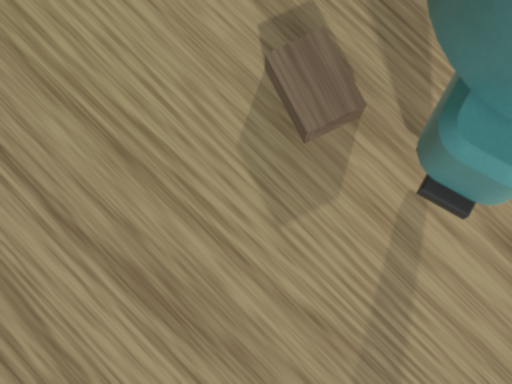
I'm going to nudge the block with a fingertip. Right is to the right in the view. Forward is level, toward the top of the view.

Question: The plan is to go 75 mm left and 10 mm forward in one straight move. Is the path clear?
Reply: No
